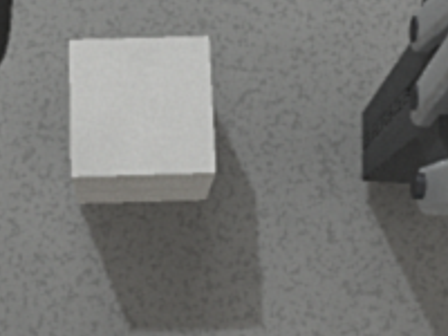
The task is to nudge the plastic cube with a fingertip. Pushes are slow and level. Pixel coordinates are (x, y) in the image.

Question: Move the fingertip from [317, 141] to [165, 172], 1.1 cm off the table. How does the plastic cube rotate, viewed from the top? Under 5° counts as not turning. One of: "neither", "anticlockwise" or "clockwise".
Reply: clockwise
